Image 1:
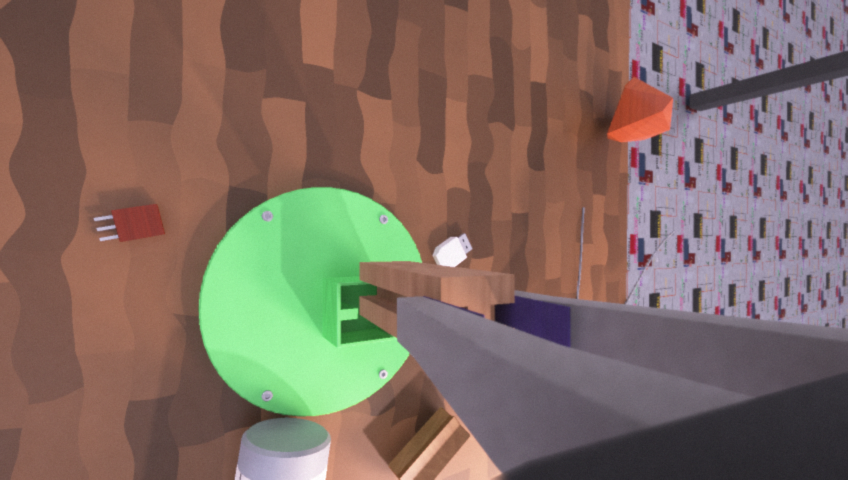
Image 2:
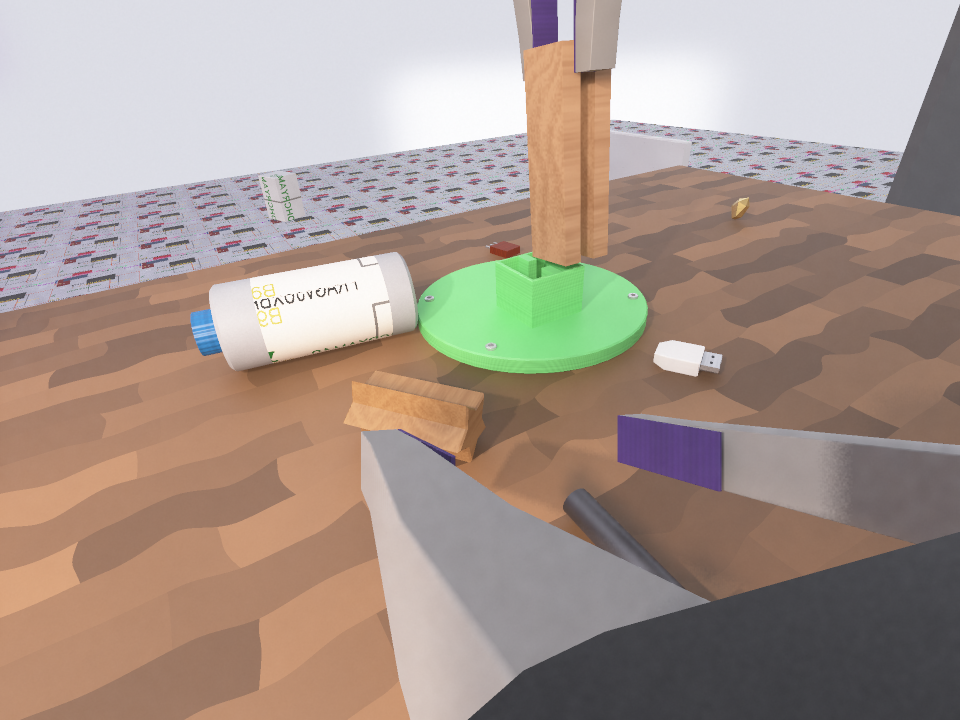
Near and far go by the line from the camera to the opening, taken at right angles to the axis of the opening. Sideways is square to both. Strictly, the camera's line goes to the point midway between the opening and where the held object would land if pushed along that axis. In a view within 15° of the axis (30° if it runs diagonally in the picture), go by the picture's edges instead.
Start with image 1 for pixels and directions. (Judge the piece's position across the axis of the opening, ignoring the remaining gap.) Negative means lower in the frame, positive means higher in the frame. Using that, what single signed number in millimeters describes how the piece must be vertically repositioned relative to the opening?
-17.1 mm
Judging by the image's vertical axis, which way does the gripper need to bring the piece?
Down
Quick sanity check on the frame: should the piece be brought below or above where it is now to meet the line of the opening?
Below
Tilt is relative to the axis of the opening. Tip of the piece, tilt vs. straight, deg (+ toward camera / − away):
-6°
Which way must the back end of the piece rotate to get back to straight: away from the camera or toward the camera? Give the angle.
Away from the camera, 6°
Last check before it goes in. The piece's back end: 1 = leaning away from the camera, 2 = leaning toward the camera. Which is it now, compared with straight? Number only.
2
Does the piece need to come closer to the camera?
Yes.
